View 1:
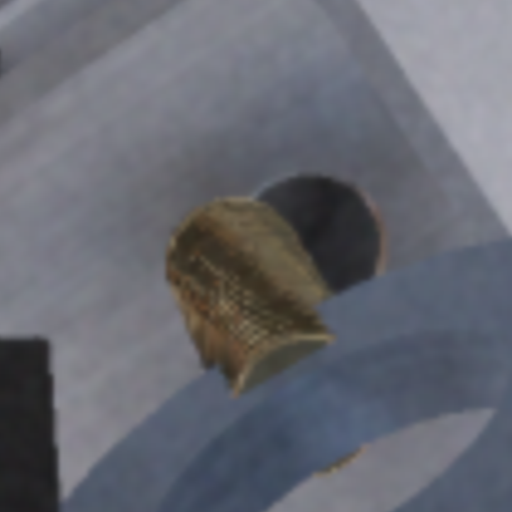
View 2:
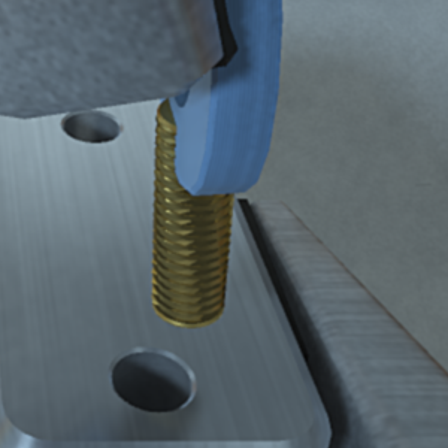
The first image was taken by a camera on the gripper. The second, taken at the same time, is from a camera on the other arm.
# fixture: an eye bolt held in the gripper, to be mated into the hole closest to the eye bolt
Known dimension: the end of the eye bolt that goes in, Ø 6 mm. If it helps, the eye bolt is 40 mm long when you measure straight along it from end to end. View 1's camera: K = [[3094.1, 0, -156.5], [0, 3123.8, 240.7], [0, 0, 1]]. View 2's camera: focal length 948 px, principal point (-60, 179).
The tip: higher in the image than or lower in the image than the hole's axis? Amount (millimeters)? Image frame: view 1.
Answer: 0.5 mm higher

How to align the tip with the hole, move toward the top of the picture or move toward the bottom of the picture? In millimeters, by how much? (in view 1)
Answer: 0.5 mm down

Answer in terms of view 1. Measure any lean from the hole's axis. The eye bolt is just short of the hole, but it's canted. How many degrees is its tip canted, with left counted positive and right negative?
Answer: +2°

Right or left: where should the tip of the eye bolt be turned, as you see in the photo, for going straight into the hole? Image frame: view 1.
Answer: right

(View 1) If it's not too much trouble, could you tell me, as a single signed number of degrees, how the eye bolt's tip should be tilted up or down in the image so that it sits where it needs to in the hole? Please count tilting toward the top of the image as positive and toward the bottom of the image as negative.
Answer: -6°
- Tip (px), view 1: (231, 260)
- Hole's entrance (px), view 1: (308, 248)
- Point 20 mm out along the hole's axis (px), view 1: (383, 347)
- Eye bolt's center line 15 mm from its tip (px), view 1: (290, 375)
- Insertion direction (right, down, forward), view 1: [0.00, -0.19, 0.98]
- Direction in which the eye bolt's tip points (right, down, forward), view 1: [-0.03, -0.29, 0.96]
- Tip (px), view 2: (187, 305)
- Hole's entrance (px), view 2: (152, 378)
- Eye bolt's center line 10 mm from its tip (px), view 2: (192, 207)
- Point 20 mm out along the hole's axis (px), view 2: (189, 185)
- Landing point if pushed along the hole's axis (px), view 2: (178, 351)
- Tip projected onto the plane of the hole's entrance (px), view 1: (216, 237)

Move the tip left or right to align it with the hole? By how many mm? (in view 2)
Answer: 1.6 mm left

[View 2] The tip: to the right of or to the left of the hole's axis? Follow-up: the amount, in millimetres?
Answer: 1.6 mm right
